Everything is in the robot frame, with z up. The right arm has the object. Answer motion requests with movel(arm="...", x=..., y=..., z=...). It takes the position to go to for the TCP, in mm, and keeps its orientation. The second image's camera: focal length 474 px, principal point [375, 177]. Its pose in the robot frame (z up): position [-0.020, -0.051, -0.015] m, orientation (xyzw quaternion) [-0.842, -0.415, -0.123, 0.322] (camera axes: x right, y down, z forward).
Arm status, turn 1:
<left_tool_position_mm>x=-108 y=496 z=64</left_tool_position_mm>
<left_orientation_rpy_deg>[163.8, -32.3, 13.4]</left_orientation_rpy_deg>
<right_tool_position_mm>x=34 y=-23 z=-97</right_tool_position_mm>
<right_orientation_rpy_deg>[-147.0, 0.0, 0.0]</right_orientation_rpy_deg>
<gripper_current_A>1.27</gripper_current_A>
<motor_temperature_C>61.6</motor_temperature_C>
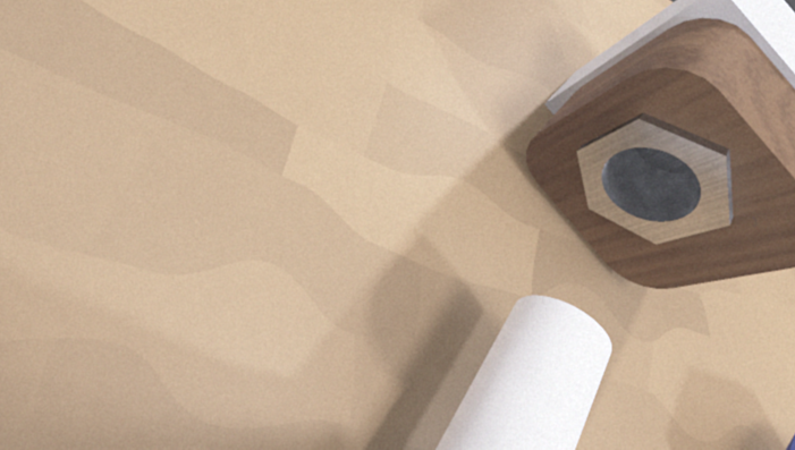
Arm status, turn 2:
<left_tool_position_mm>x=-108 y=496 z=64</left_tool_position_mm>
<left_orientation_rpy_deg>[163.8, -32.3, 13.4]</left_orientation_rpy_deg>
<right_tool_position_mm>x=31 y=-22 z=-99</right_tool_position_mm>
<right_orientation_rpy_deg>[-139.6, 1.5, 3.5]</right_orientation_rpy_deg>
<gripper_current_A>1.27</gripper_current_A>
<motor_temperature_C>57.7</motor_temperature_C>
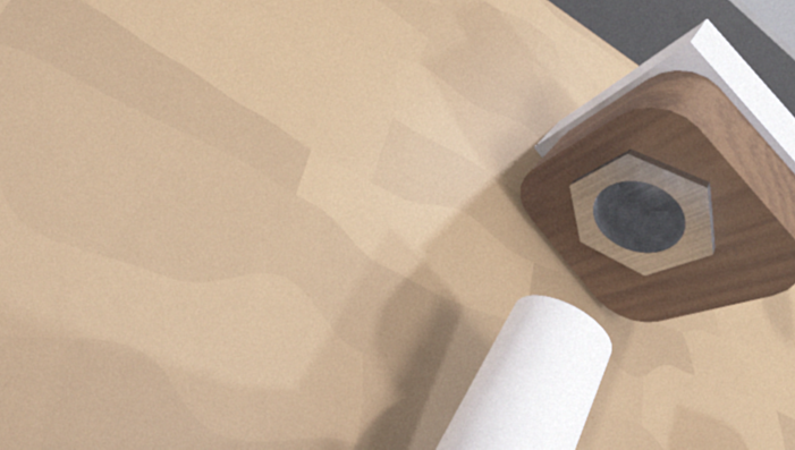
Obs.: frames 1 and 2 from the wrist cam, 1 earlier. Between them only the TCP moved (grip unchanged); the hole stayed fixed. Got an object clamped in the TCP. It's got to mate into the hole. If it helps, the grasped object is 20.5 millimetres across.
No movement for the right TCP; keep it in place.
movel(arm="right", x=31, y=-22, z=-99)
